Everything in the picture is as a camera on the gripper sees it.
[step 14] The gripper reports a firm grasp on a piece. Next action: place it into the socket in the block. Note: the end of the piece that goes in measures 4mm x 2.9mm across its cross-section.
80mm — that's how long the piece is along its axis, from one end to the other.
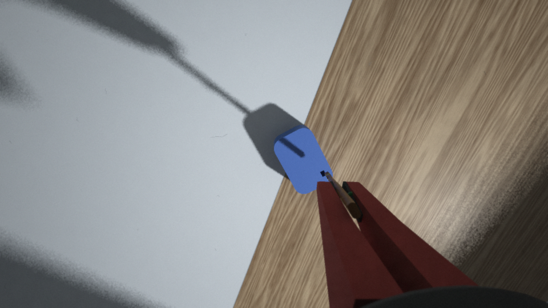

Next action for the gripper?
Swing the piece's tail end 6° right and 10° down in the image, pivoting on its tip. Shift the piece 0.32 cm down in the image. Then slide it straight in.
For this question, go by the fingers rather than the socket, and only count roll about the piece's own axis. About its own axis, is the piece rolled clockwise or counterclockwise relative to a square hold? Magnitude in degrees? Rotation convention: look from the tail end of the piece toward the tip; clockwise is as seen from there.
Hard to tell from this view: probably between 3° clockwise and 43° counterclockwise. A closer look or another angle would help.
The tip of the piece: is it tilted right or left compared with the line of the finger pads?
Right
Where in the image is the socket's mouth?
(323, 173)
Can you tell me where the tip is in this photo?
(327, 174)
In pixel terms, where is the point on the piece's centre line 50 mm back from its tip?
(340, 191)
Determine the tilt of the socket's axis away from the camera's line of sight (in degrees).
23°
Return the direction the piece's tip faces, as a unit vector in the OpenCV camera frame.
[0.09, -0.09, 0.99]
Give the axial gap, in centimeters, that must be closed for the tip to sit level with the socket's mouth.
1.12 cm
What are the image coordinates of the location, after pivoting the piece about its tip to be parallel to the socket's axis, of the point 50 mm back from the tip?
(349, 208)
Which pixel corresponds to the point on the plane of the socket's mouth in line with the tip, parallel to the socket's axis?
(323, 169)
